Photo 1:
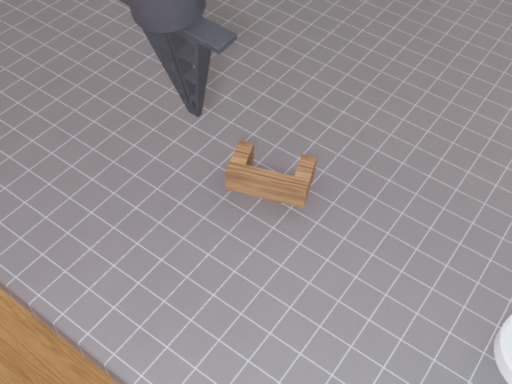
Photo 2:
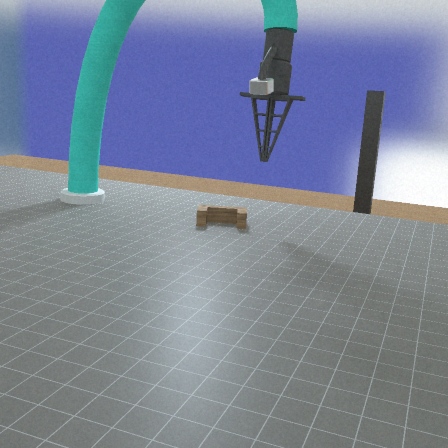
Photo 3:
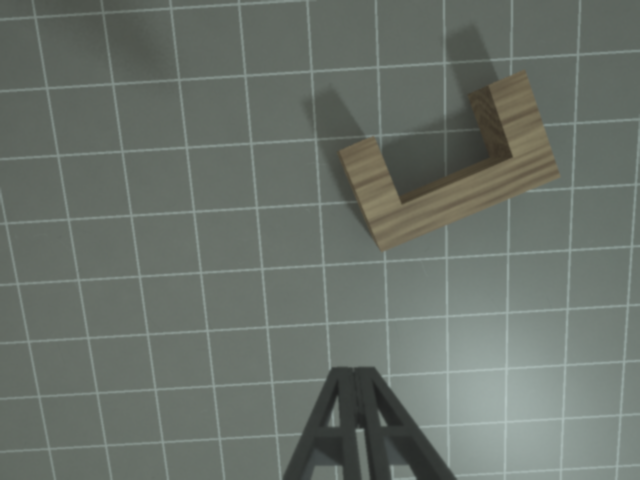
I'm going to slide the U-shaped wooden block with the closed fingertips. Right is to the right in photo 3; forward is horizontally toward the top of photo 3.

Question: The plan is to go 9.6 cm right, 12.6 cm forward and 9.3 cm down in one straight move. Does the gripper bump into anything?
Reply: No.
